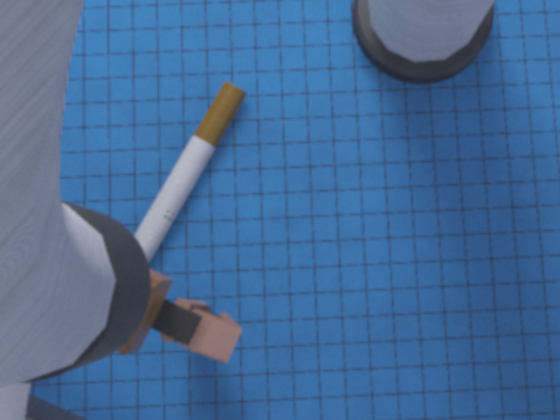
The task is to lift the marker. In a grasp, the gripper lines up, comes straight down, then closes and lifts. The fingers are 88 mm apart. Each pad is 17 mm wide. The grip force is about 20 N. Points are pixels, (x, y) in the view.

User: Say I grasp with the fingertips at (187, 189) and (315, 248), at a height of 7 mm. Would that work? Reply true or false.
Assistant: false
